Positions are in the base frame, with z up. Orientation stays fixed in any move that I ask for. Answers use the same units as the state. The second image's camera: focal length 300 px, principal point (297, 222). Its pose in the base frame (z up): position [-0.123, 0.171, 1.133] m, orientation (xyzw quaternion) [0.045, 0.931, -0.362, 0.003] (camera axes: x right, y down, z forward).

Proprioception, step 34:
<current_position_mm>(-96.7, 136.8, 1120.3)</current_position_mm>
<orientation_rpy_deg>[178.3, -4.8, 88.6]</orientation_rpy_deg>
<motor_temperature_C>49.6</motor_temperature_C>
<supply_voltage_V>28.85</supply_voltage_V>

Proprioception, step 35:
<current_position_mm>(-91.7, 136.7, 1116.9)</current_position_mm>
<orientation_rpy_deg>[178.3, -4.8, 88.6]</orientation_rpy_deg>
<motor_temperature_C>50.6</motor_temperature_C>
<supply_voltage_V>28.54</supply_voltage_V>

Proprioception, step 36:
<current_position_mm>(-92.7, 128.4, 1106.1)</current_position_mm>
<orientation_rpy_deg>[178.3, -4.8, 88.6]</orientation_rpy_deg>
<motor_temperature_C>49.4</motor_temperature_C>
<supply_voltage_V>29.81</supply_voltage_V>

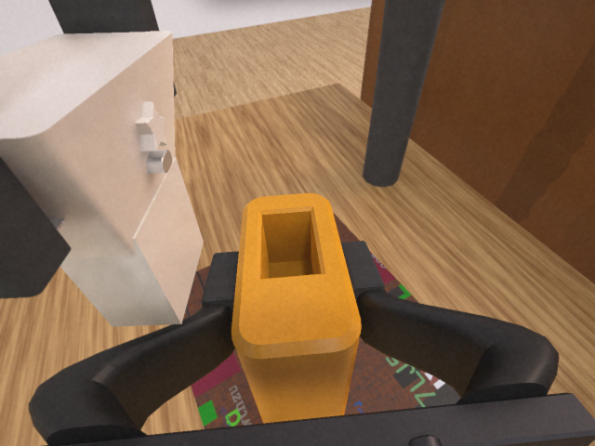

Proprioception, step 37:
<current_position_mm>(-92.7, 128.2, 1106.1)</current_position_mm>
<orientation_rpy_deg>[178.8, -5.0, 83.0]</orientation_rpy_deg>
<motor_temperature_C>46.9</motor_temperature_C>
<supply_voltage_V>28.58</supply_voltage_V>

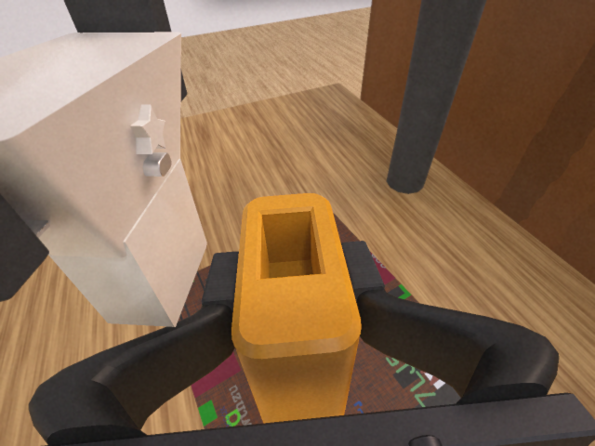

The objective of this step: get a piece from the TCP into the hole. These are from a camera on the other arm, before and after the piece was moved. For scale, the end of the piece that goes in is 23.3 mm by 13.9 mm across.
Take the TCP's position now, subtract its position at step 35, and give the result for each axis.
(-1.0, -8.5, -10.8)
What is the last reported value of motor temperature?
46.9 C
